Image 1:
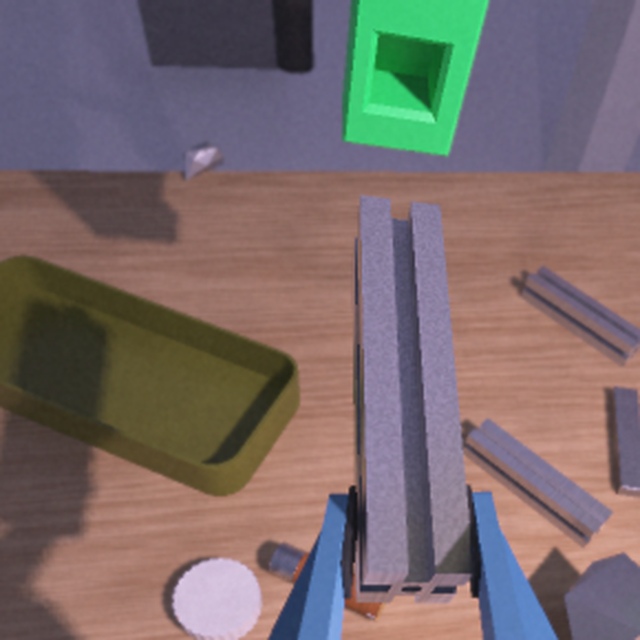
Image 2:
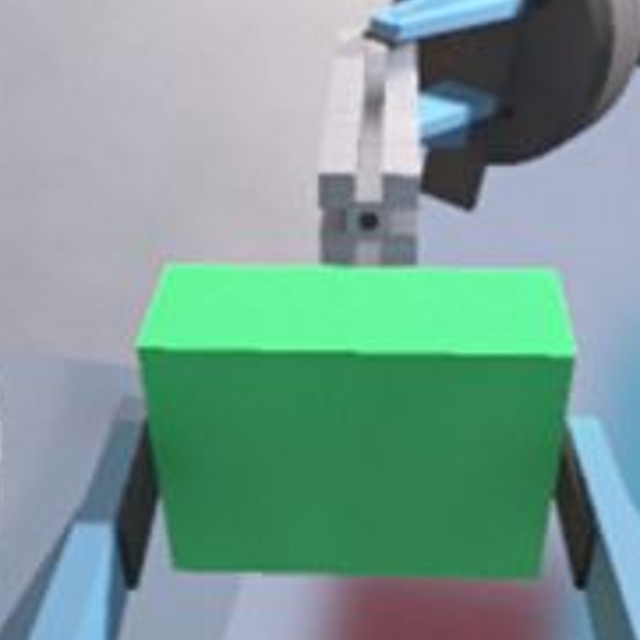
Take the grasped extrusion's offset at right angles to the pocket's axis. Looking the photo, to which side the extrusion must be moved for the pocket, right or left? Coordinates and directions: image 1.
Right

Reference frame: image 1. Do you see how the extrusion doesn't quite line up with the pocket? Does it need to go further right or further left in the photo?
It needs to go further right.

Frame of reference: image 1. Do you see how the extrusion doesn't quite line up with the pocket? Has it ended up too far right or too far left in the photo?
It's ended up too far left.

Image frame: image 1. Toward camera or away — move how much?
3 mm away from the camera.

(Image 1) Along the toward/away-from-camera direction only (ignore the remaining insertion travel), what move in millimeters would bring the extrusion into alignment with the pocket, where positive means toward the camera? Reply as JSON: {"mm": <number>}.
{"mm": -3}

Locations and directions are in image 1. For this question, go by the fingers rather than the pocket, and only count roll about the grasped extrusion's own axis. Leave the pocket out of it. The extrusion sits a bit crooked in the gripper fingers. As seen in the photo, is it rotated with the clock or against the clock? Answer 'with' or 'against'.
with

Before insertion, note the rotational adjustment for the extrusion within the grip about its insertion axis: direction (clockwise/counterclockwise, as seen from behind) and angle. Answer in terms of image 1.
Counterclockwise, 11°
